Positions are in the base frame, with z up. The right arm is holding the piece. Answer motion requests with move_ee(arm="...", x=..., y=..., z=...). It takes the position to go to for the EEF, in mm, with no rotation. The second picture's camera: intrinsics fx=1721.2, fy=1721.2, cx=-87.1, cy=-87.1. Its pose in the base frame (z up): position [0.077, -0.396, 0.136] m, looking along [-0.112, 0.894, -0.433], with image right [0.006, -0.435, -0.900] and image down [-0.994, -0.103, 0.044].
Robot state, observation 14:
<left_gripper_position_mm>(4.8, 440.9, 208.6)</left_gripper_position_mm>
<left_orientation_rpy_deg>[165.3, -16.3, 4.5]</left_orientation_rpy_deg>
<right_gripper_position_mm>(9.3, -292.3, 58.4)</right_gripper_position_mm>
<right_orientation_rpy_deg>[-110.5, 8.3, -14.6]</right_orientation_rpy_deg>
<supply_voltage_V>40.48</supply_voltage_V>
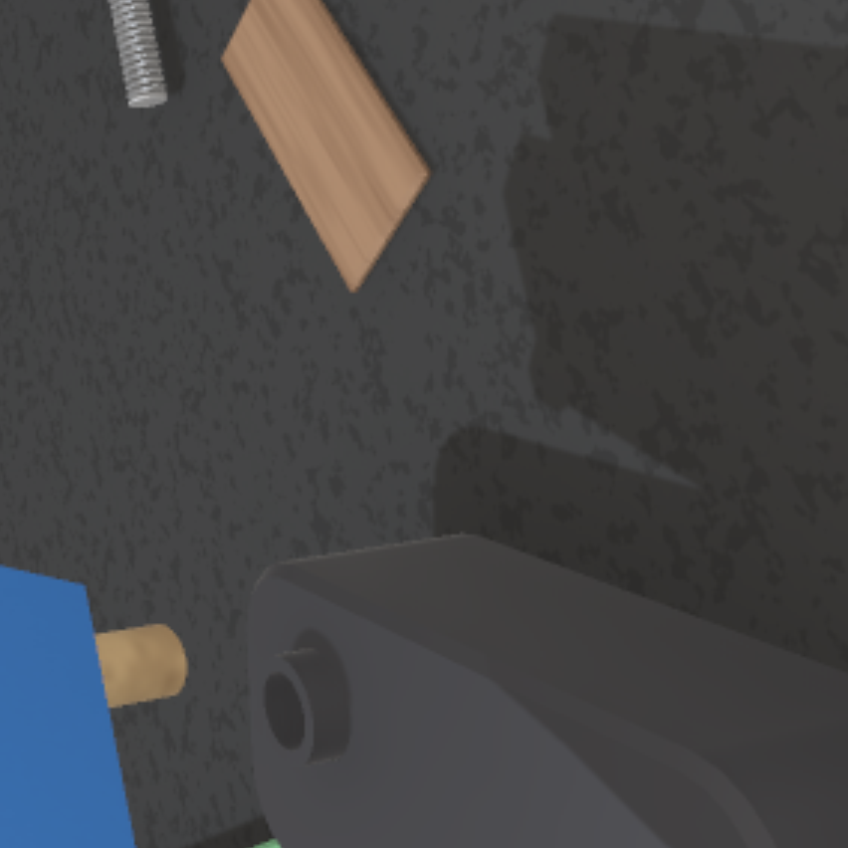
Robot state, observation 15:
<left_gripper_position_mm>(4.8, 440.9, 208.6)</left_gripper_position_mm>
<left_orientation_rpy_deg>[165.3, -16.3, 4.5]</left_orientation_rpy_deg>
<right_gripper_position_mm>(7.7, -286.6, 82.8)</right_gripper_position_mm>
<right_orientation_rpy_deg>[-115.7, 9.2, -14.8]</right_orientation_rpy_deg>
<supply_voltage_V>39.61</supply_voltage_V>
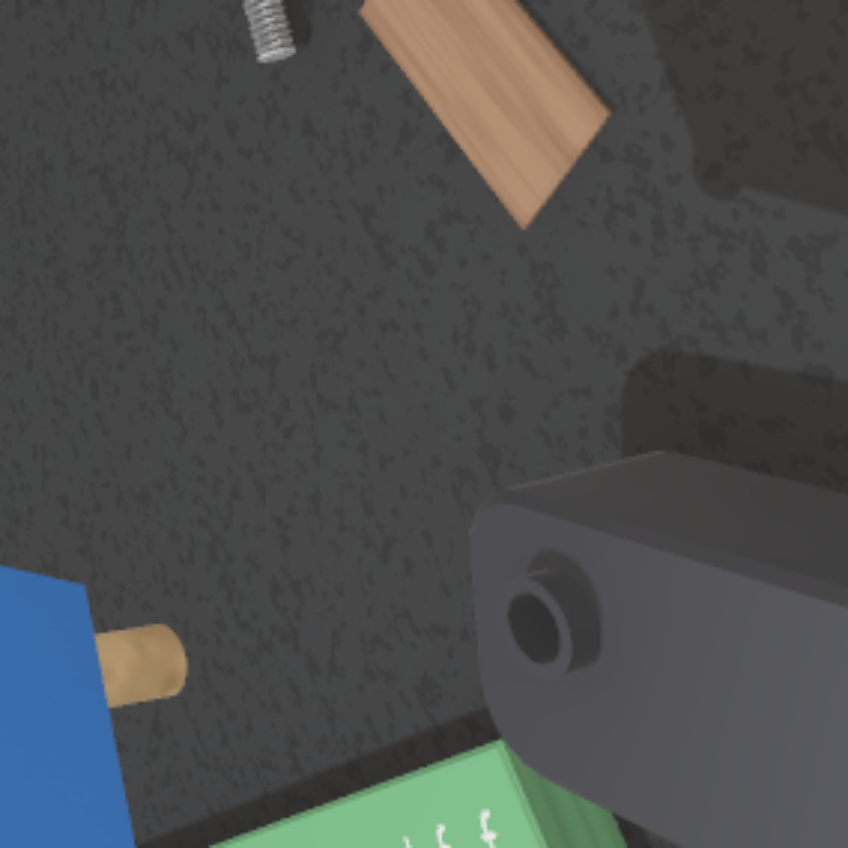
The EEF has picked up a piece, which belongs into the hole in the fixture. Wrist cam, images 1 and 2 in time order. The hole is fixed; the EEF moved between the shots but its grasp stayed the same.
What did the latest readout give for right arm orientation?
[-115.7, 9.2, -14.8]
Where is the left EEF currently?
(4.8, 440.9, 208.6)
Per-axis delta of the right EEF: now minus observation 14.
(-1.6, 5.7, 24.4)
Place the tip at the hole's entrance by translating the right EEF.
move_ee(arm="right", x=2.6, y=-288.8, z=45.7)
